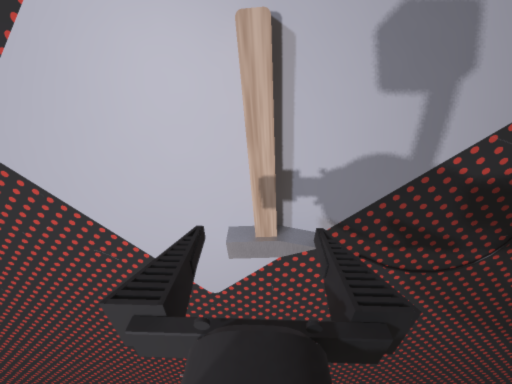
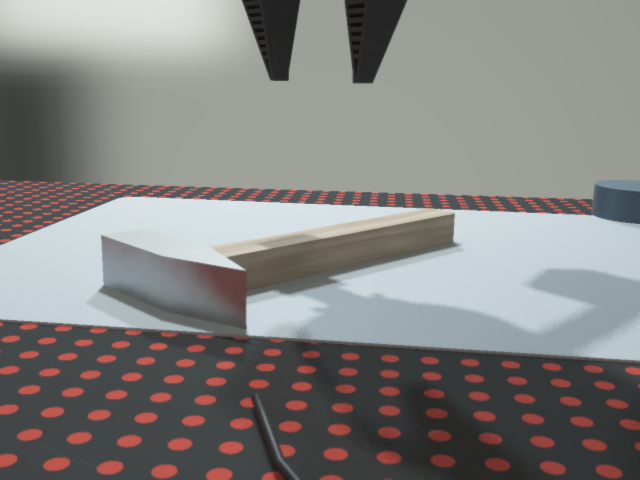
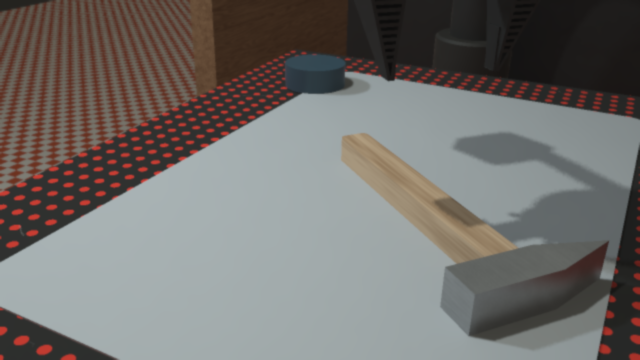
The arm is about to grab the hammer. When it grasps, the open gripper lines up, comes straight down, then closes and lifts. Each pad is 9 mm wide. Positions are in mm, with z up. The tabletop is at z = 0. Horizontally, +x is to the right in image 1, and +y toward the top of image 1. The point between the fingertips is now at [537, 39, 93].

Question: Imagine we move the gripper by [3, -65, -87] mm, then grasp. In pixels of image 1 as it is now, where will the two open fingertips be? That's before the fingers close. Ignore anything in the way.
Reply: [233, 221] and [292, 222]

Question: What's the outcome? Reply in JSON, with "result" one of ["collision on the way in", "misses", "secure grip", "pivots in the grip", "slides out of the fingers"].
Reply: {"result": "secure grip"}

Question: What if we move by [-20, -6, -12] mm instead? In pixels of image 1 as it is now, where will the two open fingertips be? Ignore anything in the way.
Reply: [177, 225] and [276, 227]

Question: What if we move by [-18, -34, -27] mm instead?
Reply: [193, 241] and [275, 243]
